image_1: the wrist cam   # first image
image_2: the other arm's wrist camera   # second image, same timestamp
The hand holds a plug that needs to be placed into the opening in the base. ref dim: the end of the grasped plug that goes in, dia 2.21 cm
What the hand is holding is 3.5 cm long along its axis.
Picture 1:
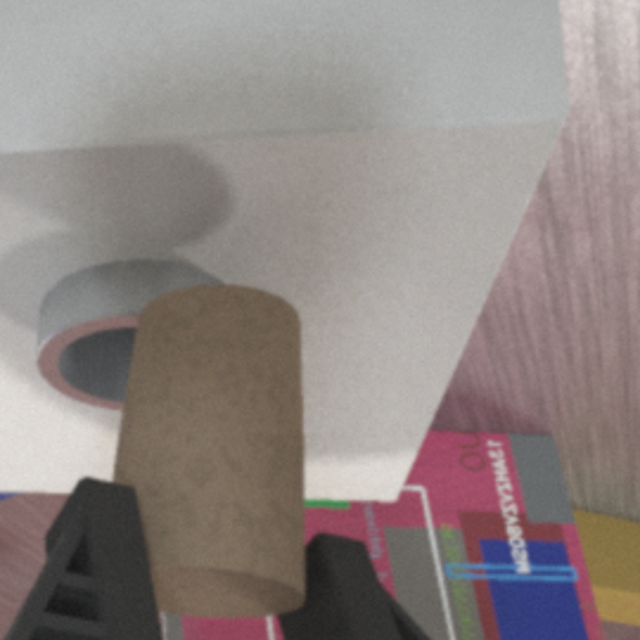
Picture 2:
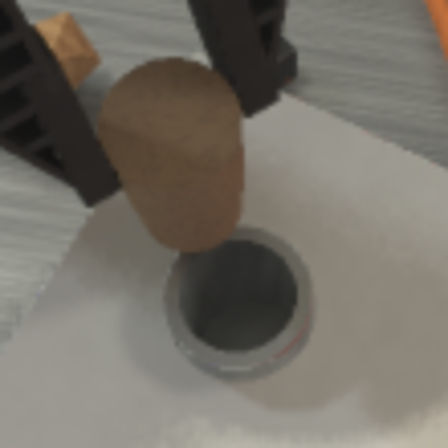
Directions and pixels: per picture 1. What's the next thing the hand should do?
Swing the plug's rear end 3° to the near side, pivoting on its tip. Shift the plug 10.4 mm left and 16.8 mm to the far side. Then push it straight in.
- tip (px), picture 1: (217, 324)
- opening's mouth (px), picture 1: (135, 367)
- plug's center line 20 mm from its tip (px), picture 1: (207, 472)
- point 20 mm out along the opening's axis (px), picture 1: (127, 497)
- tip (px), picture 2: (191, 203)
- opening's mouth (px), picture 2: (237, 295)
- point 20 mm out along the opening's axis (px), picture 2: (227, 255)
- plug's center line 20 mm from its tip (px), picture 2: (180, 161)
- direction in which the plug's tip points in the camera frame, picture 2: [0.05, 0.23, 0.97]
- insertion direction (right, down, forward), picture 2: [0.08, 0.28, 0.96]
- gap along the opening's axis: 2.8 mm
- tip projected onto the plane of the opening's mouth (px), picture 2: (193, 209)
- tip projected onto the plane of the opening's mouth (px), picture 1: (218, 304)
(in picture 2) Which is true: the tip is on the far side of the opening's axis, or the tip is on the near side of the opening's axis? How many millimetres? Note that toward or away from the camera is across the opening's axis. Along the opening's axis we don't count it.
19.4 mm to the far side
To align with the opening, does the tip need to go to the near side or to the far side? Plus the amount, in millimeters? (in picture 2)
19.4 mm to the near side
